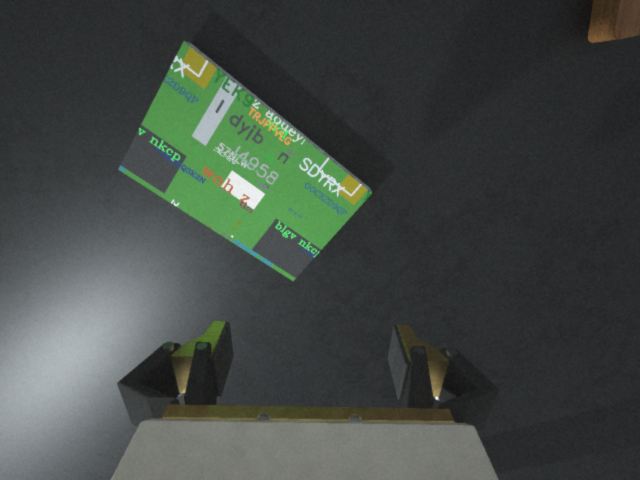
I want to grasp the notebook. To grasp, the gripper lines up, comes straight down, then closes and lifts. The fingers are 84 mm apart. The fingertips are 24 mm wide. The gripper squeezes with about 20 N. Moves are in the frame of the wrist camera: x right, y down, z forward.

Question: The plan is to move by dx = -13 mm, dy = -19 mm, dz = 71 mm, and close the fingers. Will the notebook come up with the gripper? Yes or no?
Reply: No

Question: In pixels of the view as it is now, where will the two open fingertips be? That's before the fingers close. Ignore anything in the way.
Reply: [240, 283] and [351, 286]

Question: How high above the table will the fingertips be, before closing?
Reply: 8 mm

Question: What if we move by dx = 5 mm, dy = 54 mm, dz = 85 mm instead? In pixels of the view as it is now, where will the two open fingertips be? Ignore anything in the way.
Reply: [267, 373] and [372, 375]

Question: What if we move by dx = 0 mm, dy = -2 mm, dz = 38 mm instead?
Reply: [248, 317] and [377, 319]
